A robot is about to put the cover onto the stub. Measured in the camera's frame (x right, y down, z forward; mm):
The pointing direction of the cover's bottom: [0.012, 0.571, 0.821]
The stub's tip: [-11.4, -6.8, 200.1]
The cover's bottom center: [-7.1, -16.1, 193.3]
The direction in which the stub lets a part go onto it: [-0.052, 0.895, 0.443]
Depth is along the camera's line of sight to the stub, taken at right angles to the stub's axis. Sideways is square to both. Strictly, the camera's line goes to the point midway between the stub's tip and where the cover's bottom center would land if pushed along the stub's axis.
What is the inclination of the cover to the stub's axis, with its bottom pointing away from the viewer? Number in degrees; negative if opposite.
29

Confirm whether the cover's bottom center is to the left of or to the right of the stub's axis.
Right

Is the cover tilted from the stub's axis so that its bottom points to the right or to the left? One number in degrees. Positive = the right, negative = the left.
4

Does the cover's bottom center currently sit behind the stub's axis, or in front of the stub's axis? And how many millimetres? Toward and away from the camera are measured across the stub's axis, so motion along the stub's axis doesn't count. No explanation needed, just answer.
In front, 2 mm
